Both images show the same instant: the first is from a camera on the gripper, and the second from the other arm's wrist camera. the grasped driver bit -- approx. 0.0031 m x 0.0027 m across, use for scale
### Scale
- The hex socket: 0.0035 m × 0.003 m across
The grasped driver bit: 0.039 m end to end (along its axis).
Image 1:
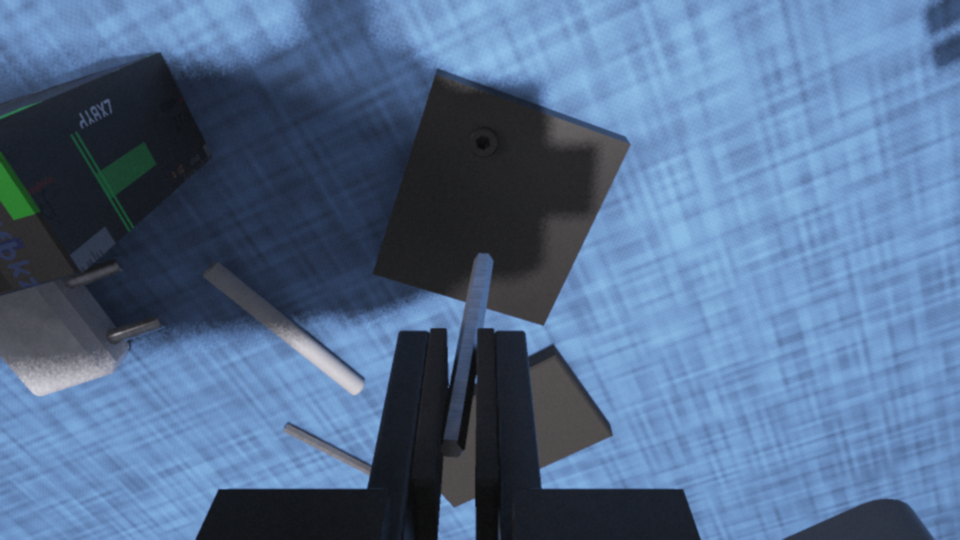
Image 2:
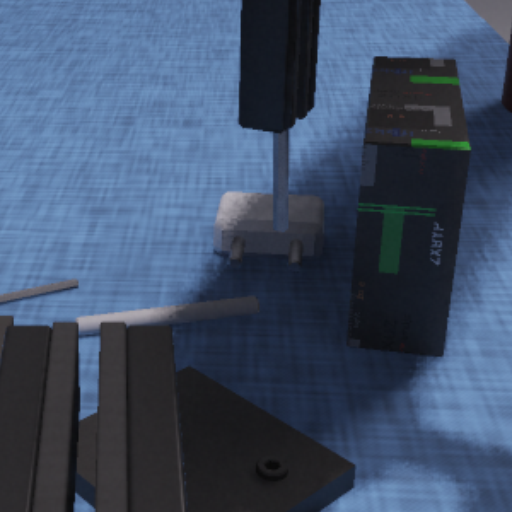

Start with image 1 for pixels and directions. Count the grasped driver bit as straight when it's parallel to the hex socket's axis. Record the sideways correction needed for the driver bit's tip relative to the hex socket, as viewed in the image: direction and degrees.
Left, 5°
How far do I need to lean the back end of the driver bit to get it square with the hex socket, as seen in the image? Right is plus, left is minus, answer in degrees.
5°
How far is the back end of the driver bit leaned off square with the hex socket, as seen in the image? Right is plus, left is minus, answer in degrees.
-5°
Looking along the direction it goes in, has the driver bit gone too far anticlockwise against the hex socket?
Yes
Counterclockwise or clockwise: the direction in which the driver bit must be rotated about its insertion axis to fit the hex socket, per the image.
clockwise
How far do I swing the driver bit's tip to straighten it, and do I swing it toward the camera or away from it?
4°, away from the camera
